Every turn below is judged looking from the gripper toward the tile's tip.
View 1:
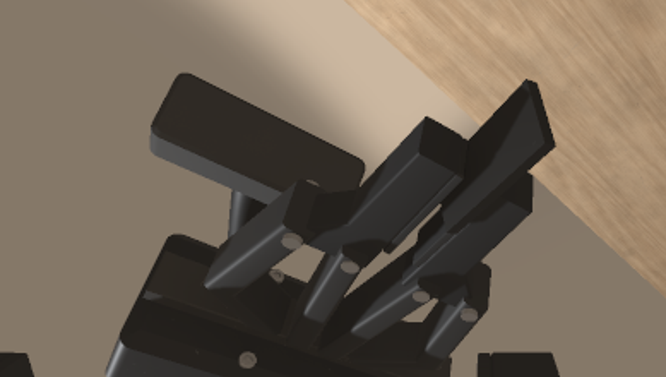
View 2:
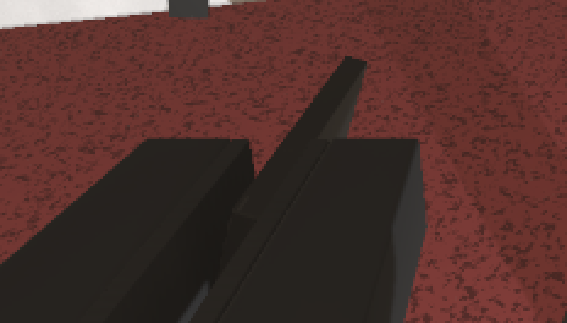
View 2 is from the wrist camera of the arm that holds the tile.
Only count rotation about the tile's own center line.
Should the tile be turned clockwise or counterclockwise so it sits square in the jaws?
Counterclockwise
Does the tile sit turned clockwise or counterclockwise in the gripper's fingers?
Clockwise
